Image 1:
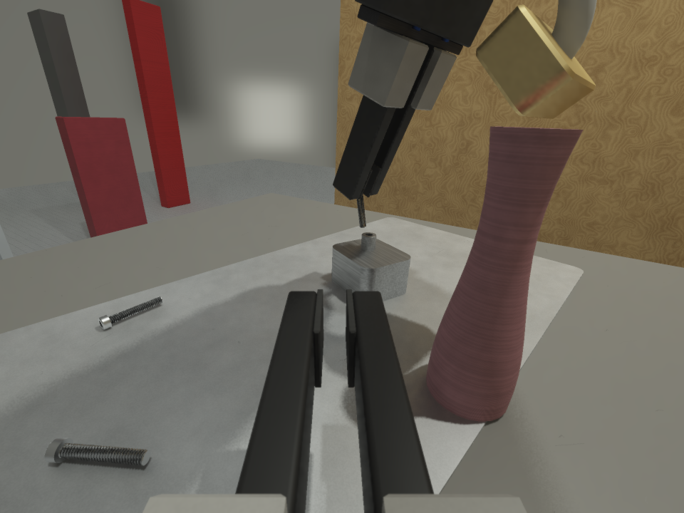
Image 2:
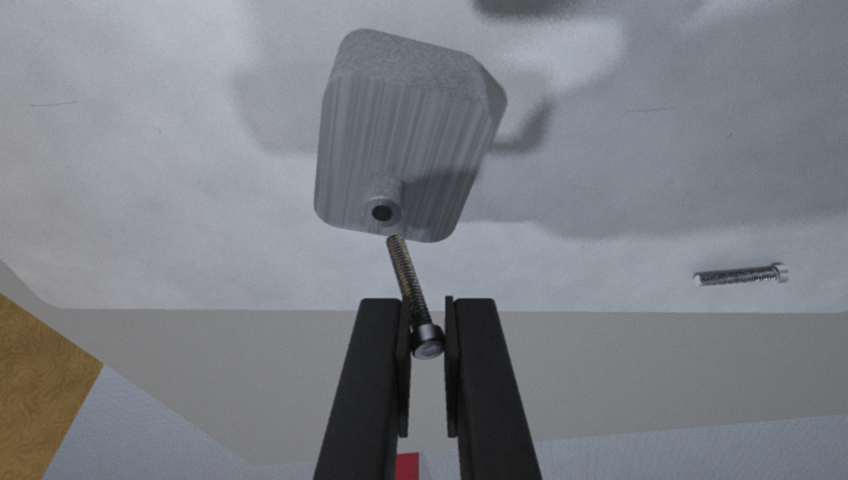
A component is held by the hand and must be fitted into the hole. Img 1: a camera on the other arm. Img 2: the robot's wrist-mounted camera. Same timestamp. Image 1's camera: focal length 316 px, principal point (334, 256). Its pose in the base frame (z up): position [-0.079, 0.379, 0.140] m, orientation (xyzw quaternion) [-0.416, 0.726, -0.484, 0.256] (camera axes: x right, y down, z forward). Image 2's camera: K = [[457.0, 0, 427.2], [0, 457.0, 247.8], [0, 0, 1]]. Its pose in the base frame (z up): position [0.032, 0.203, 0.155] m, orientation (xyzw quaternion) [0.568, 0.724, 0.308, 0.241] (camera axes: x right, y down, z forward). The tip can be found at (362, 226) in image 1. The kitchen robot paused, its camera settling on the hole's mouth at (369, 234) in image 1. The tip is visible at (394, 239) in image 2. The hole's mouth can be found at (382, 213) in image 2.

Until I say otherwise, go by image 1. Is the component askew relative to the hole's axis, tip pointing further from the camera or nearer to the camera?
Further

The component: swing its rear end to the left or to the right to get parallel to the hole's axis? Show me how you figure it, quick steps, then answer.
Tip at (362, 226)
20 mm back along its center line: (360, 206)
If it were straight, that would be at (364, 204)
The difference has a component of 3.5 px to the left
At about 1.18 px/mm, that's 3.5 / 1.18 = 3.0 mm
Its rear end leans asin(3.0 / 20) = 9° that way, so its tip points to the right
So: Right

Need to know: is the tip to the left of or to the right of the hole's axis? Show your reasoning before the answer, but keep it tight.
Tip at (362, 226), hole at (369, 234)
Gap along the axis ≈ 7.2 mm
Pushed straight in, it lands at (362, 234)
Its miss has a component of 6.8 px to the left
Scale that way ≈ 1.13 px/mm
Offset = 6.8 / 1.13 = 6.0 mm
So: Left
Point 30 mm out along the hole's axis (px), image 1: (371, 201)
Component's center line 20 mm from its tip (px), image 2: (409, 286)
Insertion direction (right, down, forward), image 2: [0.00, -0.72, 0.69]
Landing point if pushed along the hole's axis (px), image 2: (395, 223)
